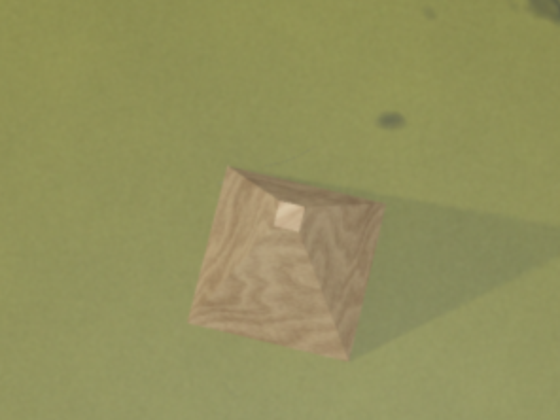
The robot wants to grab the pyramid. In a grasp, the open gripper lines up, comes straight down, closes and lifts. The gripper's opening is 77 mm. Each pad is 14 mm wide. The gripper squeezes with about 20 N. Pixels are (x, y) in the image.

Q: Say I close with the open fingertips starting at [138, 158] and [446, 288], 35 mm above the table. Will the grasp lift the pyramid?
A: Yes.
